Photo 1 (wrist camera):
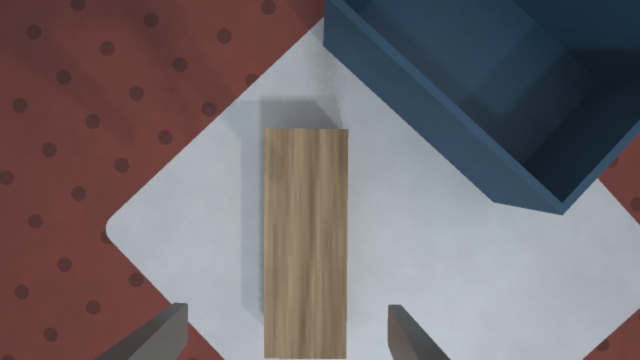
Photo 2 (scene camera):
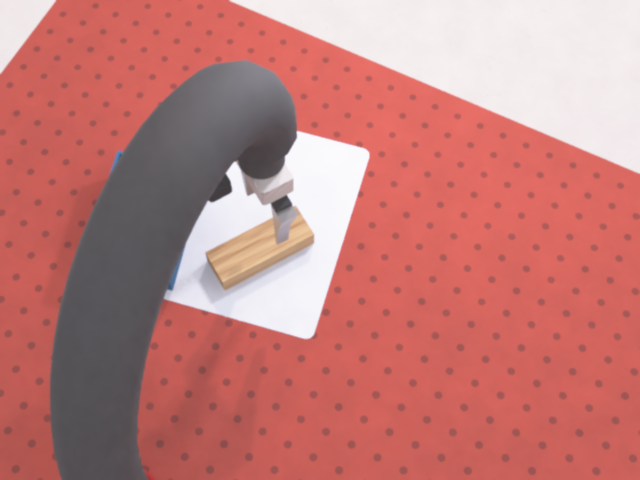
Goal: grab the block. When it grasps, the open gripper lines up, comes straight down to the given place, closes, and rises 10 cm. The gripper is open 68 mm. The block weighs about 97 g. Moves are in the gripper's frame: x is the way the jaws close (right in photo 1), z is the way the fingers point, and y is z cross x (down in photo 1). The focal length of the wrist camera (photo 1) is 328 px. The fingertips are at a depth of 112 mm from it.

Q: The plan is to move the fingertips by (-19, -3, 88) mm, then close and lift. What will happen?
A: A finger hits the block on the way in.

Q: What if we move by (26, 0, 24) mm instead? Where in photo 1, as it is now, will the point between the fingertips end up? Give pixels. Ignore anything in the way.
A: (356, 296)

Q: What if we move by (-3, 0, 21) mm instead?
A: (285, 298)

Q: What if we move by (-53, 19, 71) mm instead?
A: (204, 295)

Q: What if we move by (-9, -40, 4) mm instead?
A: (263, 203)
